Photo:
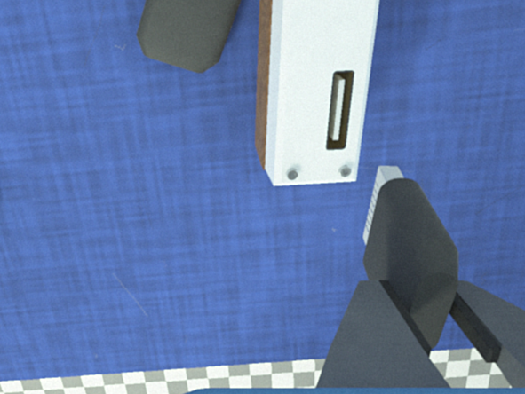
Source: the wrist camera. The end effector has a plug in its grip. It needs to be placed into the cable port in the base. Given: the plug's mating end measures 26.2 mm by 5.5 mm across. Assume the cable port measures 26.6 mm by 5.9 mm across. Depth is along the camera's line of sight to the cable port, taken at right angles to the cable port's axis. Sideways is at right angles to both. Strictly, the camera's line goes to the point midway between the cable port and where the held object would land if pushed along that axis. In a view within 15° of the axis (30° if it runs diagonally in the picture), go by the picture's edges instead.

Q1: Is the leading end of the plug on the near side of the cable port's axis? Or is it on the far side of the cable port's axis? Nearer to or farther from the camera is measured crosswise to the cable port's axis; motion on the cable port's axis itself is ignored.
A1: far side
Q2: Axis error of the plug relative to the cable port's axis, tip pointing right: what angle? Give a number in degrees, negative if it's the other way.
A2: 9
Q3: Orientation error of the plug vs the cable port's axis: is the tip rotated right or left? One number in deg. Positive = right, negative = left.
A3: 9
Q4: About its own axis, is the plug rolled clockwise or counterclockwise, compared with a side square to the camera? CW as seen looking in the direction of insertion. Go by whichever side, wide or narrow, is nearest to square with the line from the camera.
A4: clockwise
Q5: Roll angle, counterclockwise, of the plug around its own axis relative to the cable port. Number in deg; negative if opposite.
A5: -2
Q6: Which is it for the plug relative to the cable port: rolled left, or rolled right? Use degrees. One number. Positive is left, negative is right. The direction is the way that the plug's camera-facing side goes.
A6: -2
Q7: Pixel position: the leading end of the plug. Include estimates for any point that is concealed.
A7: (379,203)
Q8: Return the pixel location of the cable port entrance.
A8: (339,111)
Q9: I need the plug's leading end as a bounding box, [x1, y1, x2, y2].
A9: [362, 165, 398, 238]
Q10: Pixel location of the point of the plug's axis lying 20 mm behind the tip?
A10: (398,245)
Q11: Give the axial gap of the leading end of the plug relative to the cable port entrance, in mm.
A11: 24.9
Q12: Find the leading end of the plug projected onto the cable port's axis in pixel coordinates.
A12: (370,141)
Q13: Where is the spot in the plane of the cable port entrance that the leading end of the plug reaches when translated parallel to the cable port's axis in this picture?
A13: (349,166)
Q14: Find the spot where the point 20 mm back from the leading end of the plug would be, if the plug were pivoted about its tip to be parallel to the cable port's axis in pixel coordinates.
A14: (411,241)
